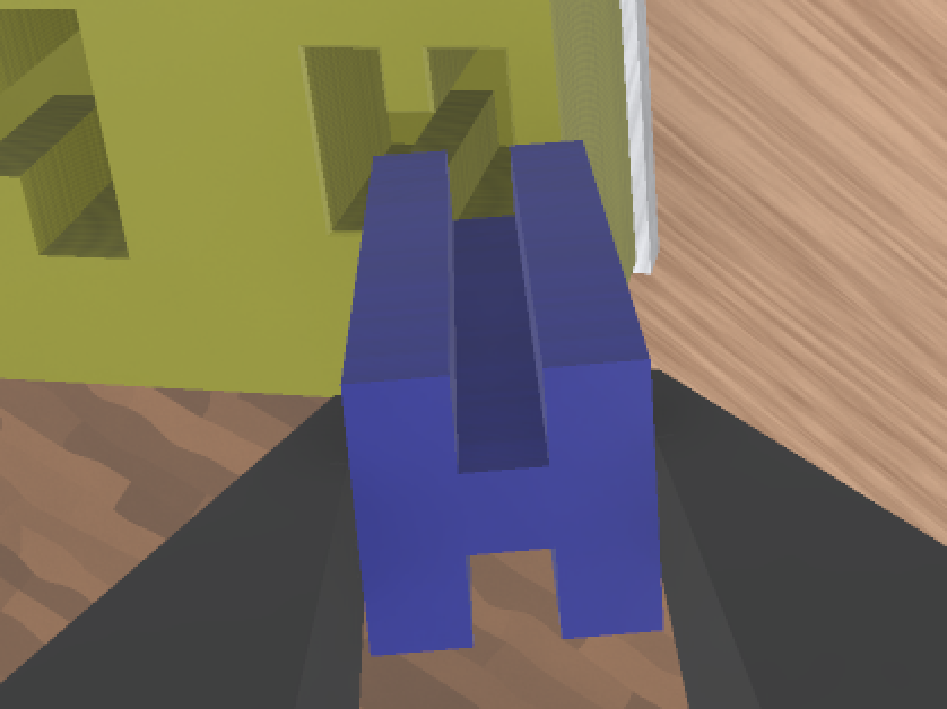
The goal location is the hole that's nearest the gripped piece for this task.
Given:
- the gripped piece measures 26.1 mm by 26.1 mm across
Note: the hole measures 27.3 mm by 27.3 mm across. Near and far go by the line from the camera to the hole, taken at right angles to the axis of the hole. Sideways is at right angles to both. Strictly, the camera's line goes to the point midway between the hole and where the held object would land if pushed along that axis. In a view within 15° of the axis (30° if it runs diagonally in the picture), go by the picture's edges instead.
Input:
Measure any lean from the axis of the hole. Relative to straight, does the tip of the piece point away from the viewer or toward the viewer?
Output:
away
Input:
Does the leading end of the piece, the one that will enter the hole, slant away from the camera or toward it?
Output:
away
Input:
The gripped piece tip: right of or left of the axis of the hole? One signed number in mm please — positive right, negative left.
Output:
14.8
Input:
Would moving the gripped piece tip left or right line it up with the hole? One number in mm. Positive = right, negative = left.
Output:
-14.8
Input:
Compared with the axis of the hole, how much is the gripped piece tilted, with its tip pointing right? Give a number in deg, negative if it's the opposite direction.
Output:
-8
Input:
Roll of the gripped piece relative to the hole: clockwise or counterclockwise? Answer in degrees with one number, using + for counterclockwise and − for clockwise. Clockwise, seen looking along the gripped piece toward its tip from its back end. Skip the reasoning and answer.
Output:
0
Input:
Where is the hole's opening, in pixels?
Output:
(413, 145)
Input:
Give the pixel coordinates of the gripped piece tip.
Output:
(486, 247)
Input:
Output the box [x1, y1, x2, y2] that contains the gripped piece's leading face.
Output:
[375, 140, 593, 350]
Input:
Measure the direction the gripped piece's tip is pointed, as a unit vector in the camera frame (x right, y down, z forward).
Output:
[-0.06, -0.31, 0.95]
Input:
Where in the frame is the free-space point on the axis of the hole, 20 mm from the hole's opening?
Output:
(367, 214)
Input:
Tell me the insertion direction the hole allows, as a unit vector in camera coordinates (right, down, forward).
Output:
[0.21, -0.47, 0.86]
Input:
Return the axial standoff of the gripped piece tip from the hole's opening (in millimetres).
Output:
13.6 mm
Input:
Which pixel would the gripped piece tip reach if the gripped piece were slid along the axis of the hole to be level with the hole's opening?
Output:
(511, 198)
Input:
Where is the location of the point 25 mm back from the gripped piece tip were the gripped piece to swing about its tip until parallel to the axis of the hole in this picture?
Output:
(432, 350)
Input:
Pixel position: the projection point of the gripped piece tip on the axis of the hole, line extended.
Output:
(383, 191)
